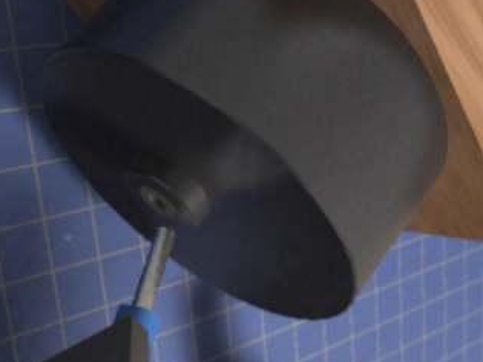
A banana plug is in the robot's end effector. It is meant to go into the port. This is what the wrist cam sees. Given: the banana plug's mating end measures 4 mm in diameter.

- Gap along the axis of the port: 2 mm
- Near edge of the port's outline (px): [159, 199]
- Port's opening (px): [157, 202]
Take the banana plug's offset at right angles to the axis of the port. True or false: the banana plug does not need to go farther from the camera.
True
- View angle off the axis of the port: 70 degrees
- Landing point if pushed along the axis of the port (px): [173, 220]
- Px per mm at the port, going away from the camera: 1.7
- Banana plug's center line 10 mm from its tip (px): [152, 274]
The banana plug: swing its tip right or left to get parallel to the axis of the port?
Right
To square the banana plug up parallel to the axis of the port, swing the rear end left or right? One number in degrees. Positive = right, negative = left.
-20
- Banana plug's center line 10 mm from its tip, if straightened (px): [136, 265]
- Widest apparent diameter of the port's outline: 21 px
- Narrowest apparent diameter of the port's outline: 7 px
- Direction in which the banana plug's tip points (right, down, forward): [0.31, -0.91, 0.28]
